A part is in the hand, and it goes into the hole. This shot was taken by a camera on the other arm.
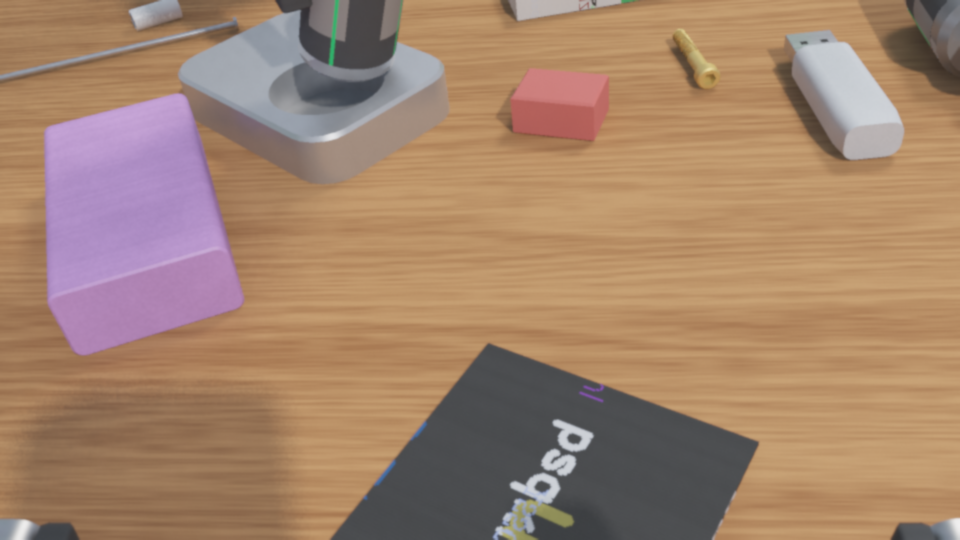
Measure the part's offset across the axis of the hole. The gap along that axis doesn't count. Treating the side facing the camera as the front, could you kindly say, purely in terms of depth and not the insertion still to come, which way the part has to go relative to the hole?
Toward the front
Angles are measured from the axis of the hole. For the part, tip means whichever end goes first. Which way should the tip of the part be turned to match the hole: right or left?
Right
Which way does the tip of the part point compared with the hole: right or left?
Left
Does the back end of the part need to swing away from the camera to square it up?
Yes
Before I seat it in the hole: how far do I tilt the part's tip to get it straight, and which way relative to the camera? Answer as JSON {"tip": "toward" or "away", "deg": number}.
{"tip": "toward", "deg": 9}
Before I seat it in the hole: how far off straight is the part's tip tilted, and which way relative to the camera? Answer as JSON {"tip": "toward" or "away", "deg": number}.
{"tip": "away", "deg": 9}
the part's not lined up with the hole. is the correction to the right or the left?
to the left
